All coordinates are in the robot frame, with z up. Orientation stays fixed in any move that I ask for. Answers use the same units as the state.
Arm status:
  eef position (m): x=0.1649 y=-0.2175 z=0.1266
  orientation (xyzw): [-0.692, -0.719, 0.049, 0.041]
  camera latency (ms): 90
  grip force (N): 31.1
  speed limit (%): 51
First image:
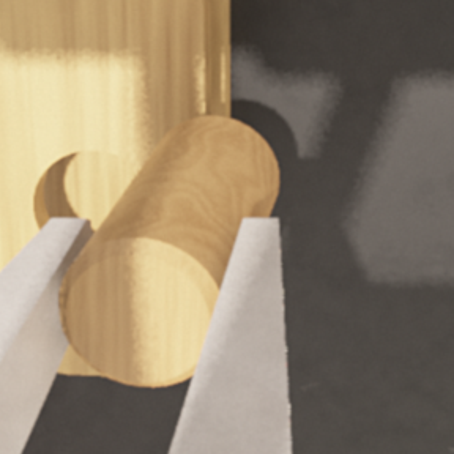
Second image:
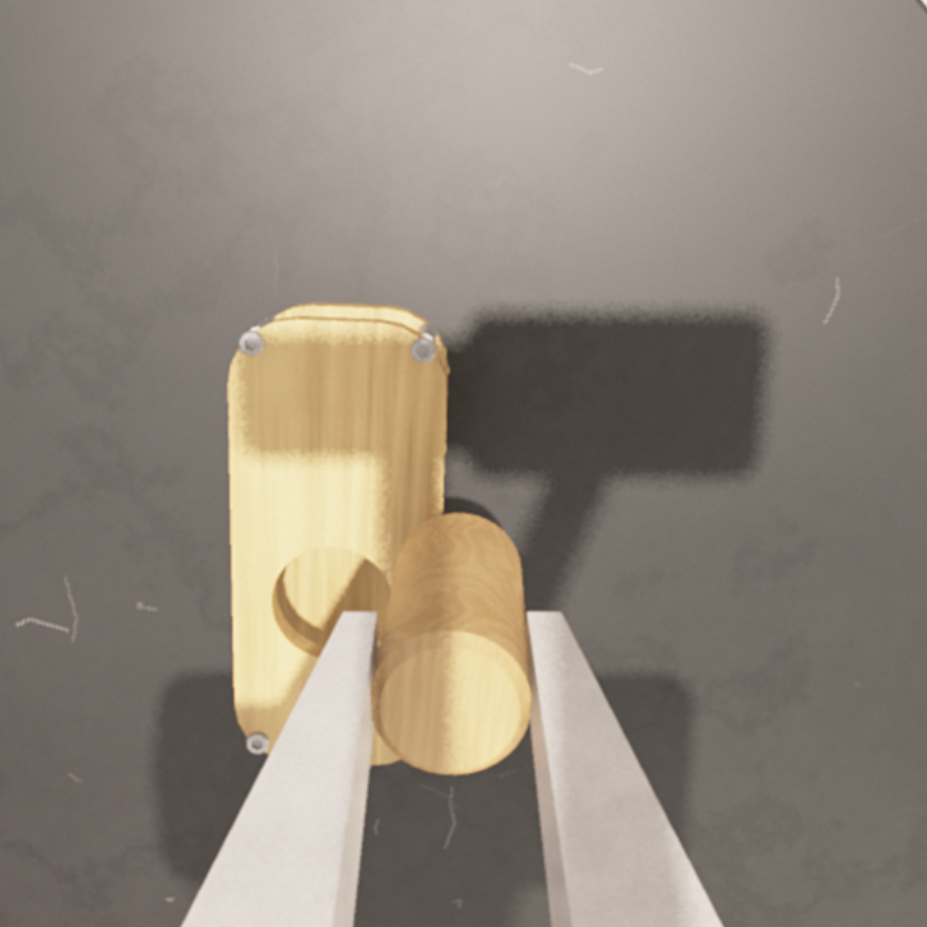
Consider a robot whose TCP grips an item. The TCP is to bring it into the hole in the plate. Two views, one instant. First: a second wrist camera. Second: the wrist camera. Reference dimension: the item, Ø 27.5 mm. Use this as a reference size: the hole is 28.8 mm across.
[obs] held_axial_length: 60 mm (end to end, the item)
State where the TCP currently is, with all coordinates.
x=0.1649 y=-0.2175 z=0.1266
